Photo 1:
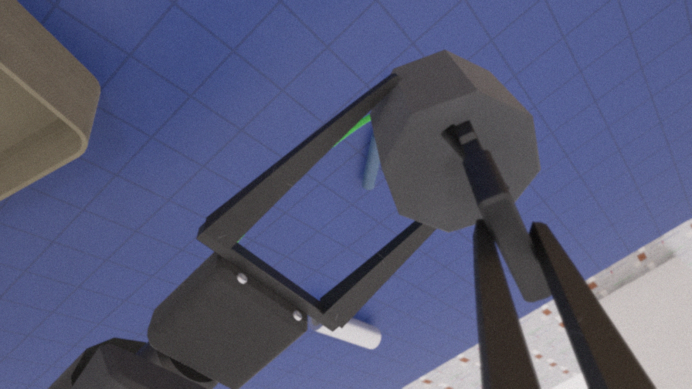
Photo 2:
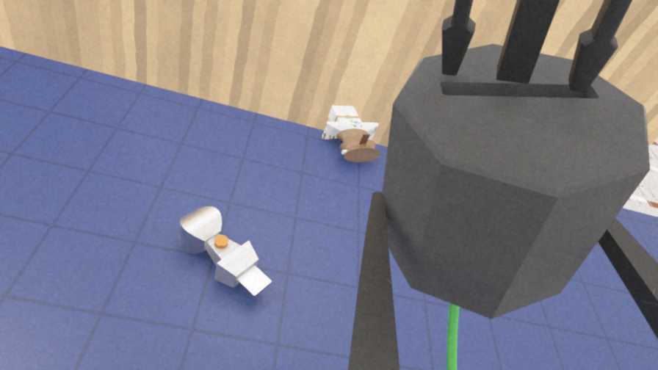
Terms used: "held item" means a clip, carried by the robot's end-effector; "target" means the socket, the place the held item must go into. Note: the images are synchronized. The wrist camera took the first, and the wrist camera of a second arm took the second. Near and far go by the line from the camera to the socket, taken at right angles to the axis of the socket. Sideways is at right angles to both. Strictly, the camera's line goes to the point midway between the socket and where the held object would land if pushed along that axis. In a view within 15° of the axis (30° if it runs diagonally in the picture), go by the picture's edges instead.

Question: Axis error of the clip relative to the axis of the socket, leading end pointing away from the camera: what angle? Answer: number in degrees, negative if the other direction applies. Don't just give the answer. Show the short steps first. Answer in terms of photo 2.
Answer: Leading end at [511, 76]
10 mm back along its center line: [524, 39]
If it were straight, that would be at [524, 38]
The difference has a component of 1.5 px toward the camera
At about 2.03 px/mm, that's 1.5 / 2.03 = 0.7 mm
Its tail end leans asin(0.7 / 10) = 4° that way, so its leading end points away from the camera
So: 4

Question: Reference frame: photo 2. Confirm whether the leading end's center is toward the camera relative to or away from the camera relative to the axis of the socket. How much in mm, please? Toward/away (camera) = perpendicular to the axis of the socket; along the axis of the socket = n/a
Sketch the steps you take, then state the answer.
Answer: Photo 2: leading end at [511, 76], socket at [517, 89]
Photo 1: leading end at [479, 160], socket at [476, 162]
Let g be the gap along the axis, d the offset away from photo 2's camera, and s the offset to the right in photo 2
s ≈ -2.4 mm
In photo 2 it looks 2.7 mm out along the axis: 0.86 g + 0.51 d + 0.01 s = 2.7
In photo 1 it looks 1.1 mm across the axis (right is positive): 0.97 d - 0.25 s = 1.1
Solving: g = 2.9 mm, d = 0.5 mm
So: 0.5 mm away

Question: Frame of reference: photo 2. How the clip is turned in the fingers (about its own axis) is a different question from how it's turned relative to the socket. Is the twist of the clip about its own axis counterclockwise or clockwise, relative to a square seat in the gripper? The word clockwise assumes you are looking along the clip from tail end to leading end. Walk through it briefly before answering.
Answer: Across its leading end, its midline runs from [442, 68] to [585, 85]
Square in the fingers, that would run from [455, 50] to [578, 106]
So it's rolled about 31° counterclockwise
So: counterclockwise

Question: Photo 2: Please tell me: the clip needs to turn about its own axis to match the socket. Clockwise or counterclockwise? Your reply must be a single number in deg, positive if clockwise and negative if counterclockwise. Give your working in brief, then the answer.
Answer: Across its leading end, its midline runs from [442, 68] to [585, 85]
Matched to the socket, that would run from [442, 76] to [582, 76]
So it's rolled about 13° clockwise
So: -13
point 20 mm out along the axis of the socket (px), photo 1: [493, 192]
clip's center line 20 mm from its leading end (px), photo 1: [492, 192]
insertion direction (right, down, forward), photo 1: [-0.04, -0.55, 0.84]
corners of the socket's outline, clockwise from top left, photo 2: [439, 81], [591, 84], [600, 98], [442, 95]
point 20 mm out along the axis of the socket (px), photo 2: [546, 9]
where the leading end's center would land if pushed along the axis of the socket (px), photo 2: [508, 86]
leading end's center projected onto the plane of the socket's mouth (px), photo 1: [476, 156]

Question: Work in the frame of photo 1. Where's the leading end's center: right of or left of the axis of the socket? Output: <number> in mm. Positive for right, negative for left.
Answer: 1.1

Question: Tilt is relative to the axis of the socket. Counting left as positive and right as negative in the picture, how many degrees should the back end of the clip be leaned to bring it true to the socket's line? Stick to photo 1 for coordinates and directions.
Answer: -4°

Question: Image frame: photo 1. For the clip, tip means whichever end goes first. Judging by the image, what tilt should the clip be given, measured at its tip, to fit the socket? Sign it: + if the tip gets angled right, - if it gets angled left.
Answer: -4°
